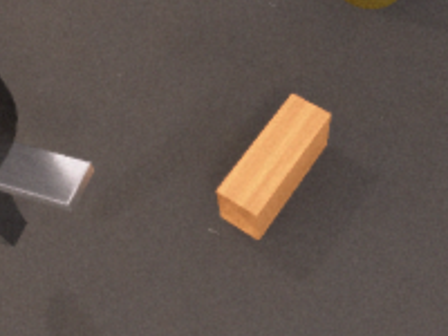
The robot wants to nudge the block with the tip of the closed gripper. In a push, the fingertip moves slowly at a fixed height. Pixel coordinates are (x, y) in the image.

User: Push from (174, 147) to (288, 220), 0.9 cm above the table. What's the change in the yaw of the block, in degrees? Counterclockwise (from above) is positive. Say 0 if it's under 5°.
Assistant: 53

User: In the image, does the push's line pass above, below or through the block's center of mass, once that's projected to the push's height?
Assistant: Below it

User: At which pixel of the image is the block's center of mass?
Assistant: (275, 165)
